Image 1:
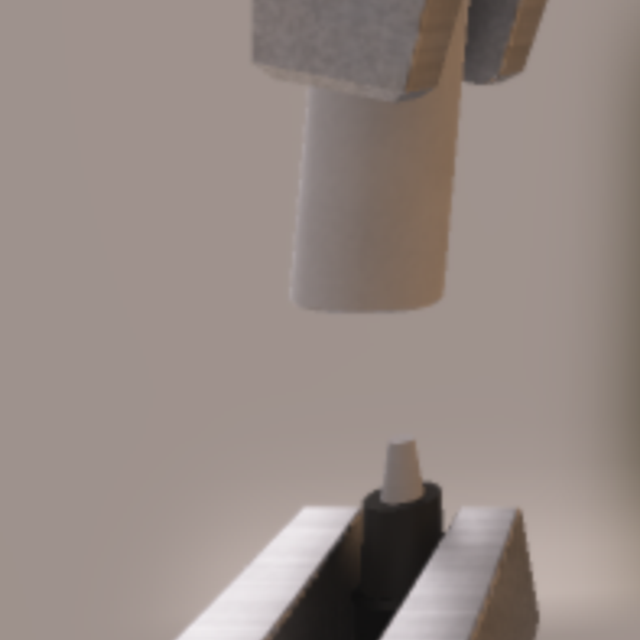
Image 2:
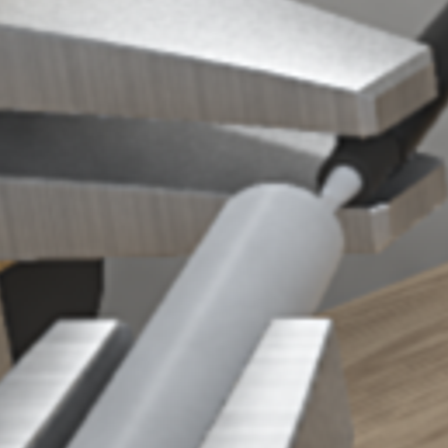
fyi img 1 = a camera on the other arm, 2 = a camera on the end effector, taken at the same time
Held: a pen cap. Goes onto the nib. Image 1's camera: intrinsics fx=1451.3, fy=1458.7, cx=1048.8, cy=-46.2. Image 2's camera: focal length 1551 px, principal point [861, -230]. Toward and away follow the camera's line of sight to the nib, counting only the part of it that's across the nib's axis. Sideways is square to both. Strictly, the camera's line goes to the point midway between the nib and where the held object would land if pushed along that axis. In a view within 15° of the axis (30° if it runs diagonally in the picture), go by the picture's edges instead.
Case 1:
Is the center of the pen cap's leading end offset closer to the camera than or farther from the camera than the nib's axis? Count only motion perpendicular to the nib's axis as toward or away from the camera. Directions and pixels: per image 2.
closer

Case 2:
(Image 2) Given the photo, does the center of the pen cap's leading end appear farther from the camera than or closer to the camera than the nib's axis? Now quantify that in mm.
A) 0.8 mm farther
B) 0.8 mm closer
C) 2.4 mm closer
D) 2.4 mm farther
C

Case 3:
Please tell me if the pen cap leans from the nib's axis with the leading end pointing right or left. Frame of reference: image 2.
left

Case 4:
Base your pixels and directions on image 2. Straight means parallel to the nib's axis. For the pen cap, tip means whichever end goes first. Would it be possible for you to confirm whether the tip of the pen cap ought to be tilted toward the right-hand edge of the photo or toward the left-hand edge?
It ought to be tilted toward the right-hand edge.
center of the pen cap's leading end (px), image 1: [367, 299]
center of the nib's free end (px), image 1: [401, 439]
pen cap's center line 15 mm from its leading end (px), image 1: [383, 122]
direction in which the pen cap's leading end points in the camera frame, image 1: [-0.07, 1.00, -0.04]
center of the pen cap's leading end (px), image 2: [280, 237]
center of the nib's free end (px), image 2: [327, 204]
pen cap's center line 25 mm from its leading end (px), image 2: [179, 415]
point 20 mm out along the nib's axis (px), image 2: [242, 312]
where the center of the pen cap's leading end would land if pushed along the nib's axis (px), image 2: [328, 178]
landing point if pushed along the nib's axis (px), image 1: [370, 436]

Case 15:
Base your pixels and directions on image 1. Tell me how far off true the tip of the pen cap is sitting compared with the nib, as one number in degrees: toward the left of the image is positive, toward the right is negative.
6°
